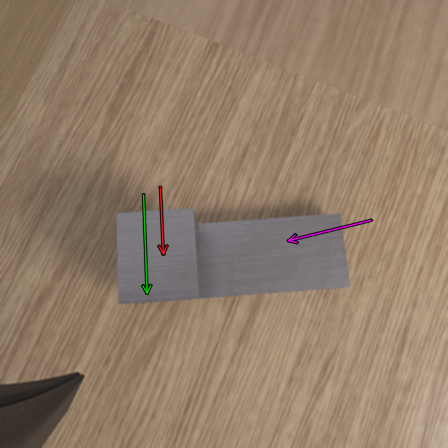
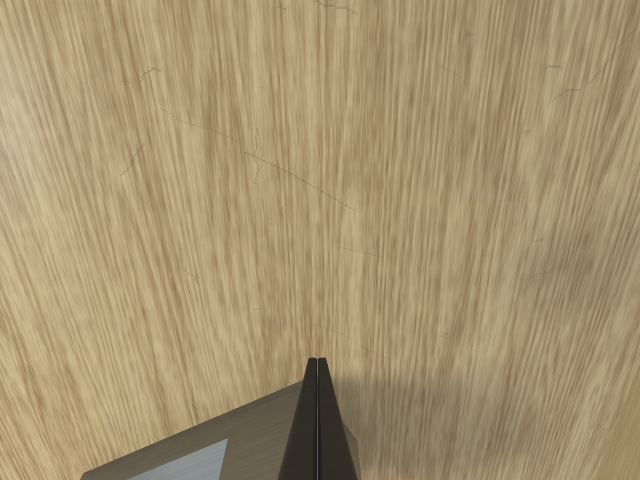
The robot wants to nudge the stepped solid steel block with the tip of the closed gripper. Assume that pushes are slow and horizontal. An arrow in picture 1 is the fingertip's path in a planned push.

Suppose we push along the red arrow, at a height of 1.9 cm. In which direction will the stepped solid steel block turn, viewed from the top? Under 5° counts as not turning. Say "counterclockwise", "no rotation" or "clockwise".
counterclockwise
